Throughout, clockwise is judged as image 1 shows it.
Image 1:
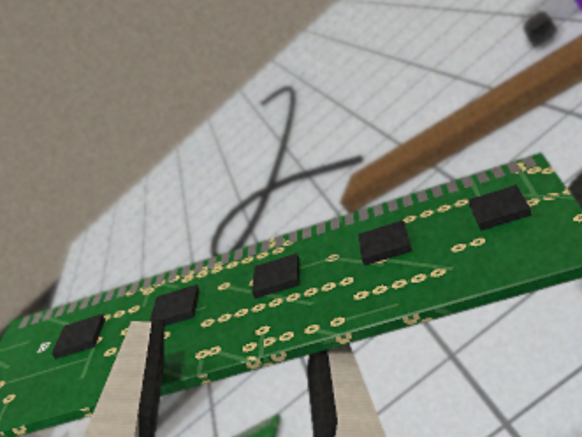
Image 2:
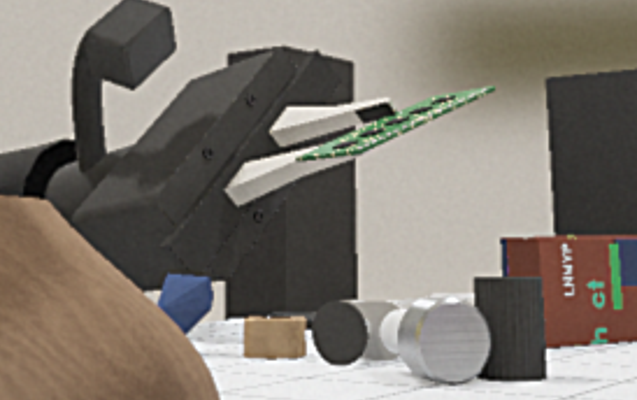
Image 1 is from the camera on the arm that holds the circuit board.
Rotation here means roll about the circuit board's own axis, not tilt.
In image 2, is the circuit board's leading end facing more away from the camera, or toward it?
Toward
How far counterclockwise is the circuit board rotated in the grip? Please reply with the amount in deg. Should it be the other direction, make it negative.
24
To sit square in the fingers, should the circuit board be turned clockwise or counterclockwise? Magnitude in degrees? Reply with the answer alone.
24° clockwise
